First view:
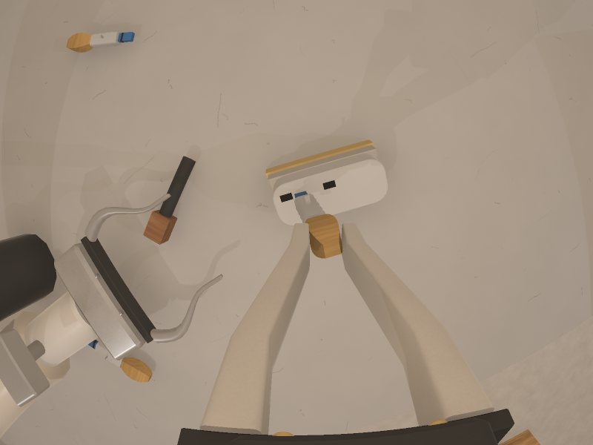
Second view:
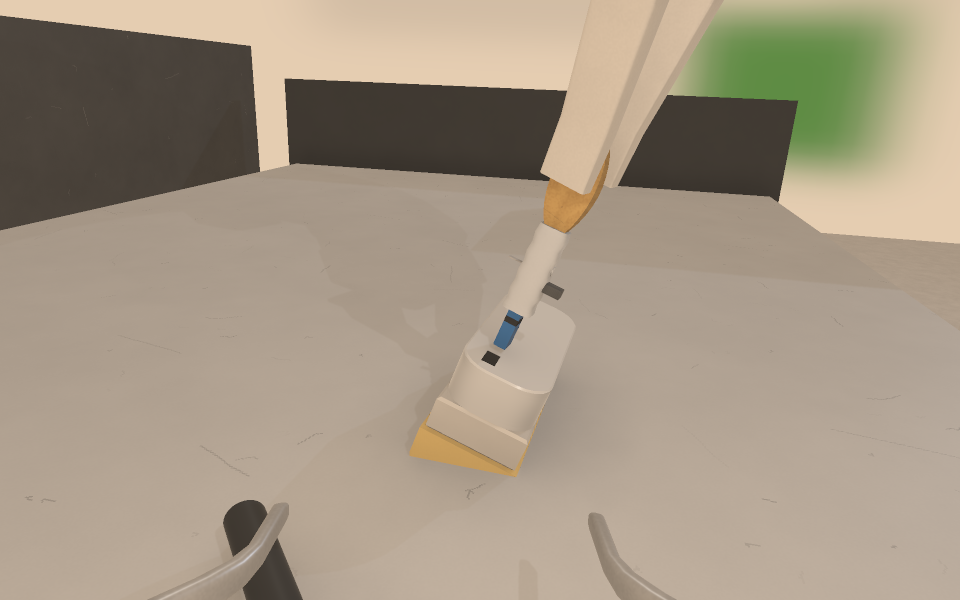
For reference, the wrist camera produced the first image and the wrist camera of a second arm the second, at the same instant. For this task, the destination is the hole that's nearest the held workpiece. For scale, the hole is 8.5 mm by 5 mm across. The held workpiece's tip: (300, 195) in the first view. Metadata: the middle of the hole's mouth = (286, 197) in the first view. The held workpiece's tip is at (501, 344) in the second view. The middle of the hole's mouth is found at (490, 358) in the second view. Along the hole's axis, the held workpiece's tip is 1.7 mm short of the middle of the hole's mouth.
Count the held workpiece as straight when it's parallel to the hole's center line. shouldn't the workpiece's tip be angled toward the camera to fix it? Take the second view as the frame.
no
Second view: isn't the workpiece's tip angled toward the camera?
yes
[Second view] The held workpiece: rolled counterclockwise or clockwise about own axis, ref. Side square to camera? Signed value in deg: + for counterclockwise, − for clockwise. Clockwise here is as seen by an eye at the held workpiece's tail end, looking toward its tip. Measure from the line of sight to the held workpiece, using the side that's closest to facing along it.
-8
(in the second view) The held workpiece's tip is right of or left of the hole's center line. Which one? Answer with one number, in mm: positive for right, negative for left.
1.5
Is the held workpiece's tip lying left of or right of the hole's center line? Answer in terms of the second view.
right
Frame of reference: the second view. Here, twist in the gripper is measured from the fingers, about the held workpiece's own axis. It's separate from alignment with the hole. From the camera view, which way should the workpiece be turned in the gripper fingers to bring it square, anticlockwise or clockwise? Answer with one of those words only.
clockwise
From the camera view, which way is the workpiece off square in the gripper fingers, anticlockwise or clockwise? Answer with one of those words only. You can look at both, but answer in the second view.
anticlockwise
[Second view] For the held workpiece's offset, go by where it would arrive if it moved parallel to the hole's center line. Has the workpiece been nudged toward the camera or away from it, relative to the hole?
Away from it
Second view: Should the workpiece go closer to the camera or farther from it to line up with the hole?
Closer
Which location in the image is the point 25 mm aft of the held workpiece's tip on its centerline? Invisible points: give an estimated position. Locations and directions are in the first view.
(308, 208)
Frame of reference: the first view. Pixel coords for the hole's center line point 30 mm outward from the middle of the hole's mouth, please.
(288, 216)
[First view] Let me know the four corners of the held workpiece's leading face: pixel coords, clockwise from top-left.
(294, 193), (305, 190), (306, 196), (295, 199)
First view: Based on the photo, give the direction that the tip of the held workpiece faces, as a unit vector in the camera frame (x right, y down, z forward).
[-0.18, -0.41, 0.90]
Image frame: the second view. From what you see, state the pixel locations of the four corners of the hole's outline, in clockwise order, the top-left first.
(487, 350), (500, 356), (494, 366), (481, 359)
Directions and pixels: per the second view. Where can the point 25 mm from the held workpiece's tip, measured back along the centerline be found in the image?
(530, 282)
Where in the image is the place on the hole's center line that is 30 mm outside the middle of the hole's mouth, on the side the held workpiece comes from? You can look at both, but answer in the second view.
(524, 282)
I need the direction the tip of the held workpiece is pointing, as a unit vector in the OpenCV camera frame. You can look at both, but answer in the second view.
[-0.39, 0.88, 0.27]
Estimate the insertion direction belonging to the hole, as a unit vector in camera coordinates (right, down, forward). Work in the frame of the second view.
[-0.36, 0.85, 0.39]
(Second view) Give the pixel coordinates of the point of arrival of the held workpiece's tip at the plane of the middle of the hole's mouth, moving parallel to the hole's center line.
(499, 348)
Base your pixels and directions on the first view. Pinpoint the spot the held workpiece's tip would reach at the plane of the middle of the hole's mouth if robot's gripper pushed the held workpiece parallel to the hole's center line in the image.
(300, 194)
